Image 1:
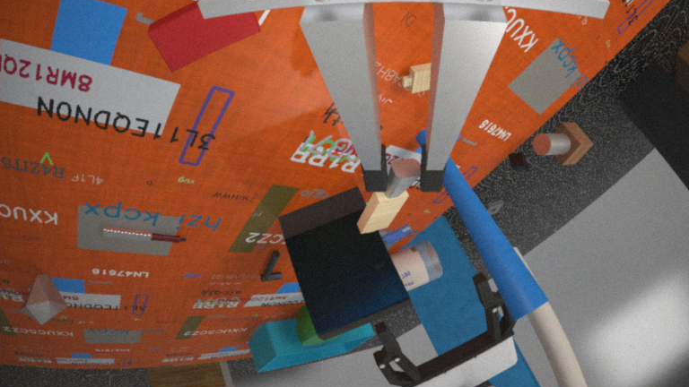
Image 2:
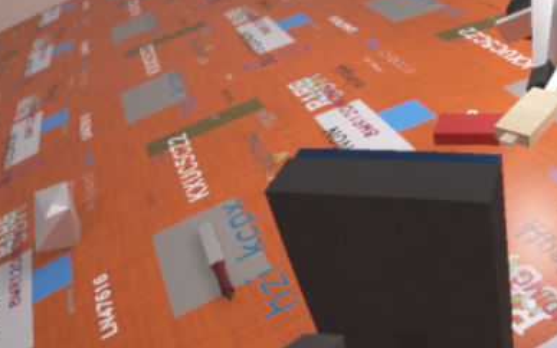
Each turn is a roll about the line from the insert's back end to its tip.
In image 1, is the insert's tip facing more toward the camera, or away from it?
away

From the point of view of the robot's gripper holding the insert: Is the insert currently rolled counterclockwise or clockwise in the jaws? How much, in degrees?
25.3° counterclockwise

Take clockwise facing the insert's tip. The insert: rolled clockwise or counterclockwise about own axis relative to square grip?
clockwise

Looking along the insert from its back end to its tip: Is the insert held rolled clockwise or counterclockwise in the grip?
counterclockwise

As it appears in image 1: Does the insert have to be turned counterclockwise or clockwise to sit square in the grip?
clockwise
